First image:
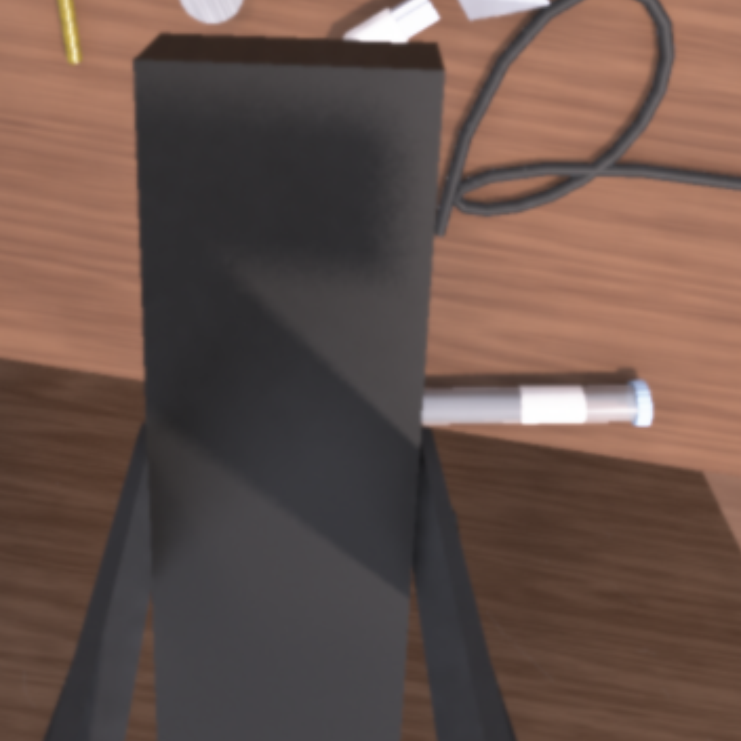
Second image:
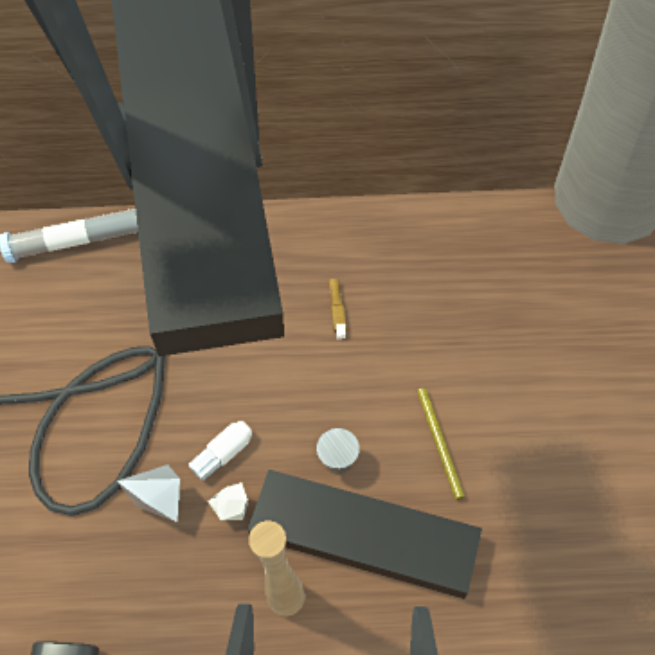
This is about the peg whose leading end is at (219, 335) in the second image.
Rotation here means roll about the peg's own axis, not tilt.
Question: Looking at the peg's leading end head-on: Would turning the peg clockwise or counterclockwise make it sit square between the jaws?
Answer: counterclockwise
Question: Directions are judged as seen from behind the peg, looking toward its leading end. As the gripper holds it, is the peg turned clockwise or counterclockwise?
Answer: counterclockwise
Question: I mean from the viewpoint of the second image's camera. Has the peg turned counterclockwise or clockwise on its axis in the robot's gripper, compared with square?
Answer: clockwise
